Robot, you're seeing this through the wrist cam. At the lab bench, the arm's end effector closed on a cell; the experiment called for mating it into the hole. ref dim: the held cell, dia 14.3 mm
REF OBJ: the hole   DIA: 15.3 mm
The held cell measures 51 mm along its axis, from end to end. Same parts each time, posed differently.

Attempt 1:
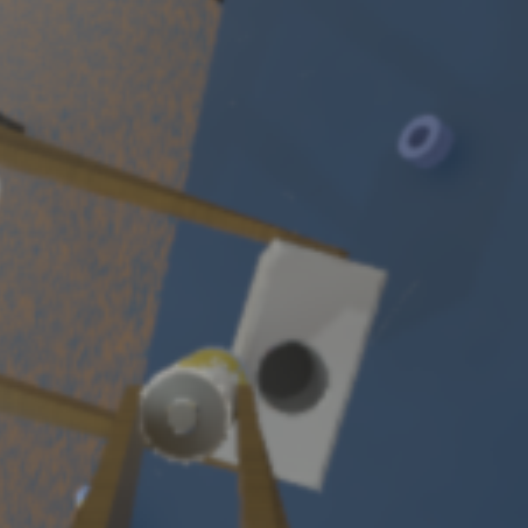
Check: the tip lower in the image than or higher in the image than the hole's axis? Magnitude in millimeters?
0.2 mm lower
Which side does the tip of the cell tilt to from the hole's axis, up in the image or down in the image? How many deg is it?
0.5 deg up
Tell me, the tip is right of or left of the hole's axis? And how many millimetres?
16.7 mm left
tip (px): (214, 381)
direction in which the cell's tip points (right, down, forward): [0.16, -0.02, 0.99]

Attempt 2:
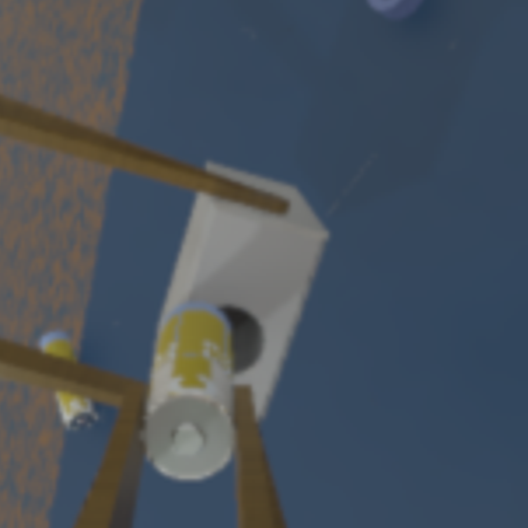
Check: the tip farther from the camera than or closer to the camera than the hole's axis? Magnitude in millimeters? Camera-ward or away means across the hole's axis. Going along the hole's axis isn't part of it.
2.9 mm closer
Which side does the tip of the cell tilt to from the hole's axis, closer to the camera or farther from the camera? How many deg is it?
1.0 deg farther
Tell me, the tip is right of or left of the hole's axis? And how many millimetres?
6.7 mm left
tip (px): (196, 334)
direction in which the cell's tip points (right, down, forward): [0.06, -0.28, 0.96]

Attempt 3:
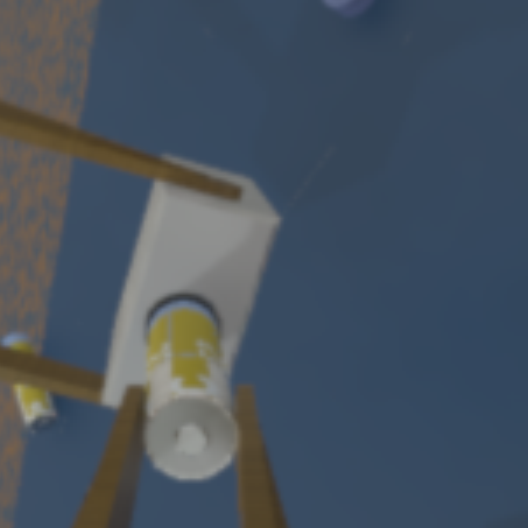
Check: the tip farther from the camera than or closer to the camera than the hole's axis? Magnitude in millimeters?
0.4 mm farther
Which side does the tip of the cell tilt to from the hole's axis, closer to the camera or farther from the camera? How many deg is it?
0.1 deg farther
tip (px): (183, 333)
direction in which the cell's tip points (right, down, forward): [0.00, -0.29, 0.96]

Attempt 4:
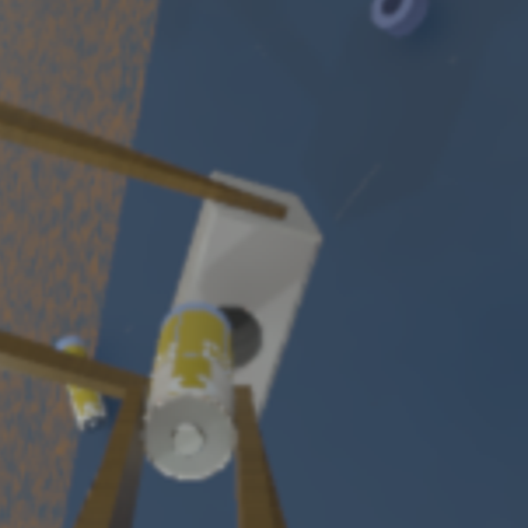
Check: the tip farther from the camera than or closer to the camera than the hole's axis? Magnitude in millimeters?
5.3 mm closer
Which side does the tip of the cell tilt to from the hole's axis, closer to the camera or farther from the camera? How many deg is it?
0.0 deg
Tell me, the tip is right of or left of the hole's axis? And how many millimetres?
7.0 mm left
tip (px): (196, 334)
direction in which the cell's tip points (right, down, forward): [0.06, -0.28, 0.96]

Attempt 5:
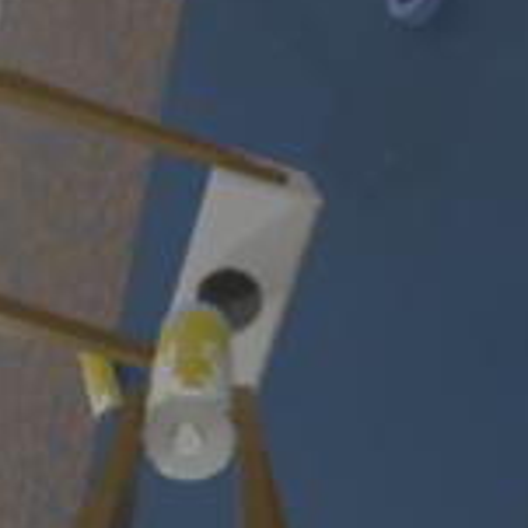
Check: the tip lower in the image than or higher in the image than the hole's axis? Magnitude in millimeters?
2.4 mm lower
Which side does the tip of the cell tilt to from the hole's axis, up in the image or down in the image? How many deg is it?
1.3 deg up
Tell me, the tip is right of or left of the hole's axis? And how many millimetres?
6.3 mm left
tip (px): (196, 334)
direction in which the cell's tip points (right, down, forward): [0.06, -0.28, 0.96]

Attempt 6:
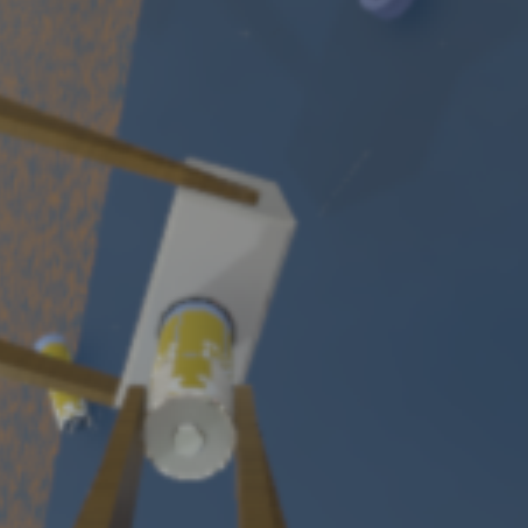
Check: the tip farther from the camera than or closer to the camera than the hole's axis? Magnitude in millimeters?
0.0 mm
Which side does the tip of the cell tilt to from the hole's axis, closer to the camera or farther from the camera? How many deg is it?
0.0 deg
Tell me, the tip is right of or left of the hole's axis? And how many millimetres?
0.0 mm
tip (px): (196, 334)
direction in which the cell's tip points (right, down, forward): [0.06, -0.28, 0.96]

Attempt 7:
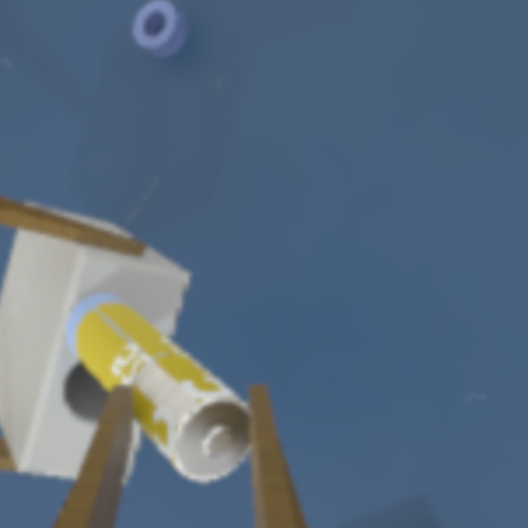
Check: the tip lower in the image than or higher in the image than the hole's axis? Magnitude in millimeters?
13.9 mm higher
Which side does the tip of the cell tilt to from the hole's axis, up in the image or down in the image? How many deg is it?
4.1 deg up
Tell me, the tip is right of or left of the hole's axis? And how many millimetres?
0.6 mm left
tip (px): (98, 326)
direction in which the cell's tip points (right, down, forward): [-0.42, -0.33, 0.85]

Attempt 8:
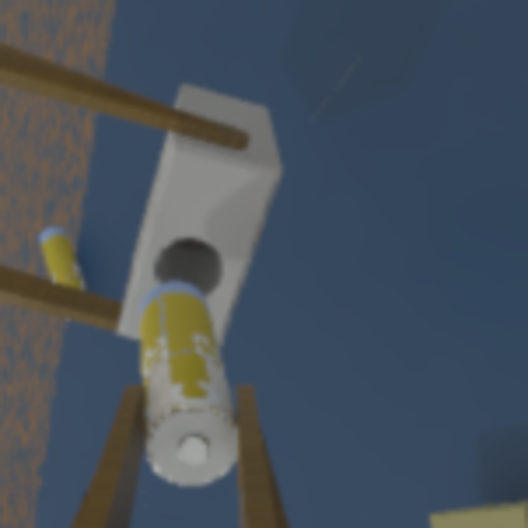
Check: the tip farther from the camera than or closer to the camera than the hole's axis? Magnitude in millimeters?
0.5 mm farther
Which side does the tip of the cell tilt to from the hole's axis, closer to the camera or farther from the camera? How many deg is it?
3.2 deg farther
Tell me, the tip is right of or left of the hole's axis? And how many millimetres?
2.6 mm left
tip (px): (174, 313)
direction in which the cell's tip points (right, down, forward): [-0.04, -0.40, 0.92]
